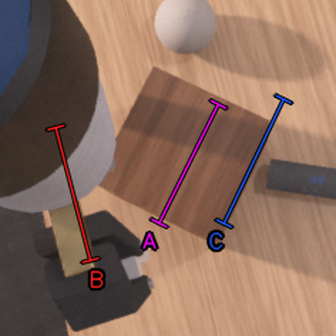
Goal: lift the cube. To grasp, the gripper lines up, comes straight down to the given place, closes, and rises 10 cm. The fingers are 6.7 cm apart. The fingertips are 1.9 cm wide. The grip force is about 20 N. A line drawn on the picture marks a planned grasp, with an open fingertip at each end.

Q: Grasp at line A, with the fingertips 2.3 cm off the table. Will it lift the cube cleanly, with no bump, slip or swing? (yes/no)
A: yes
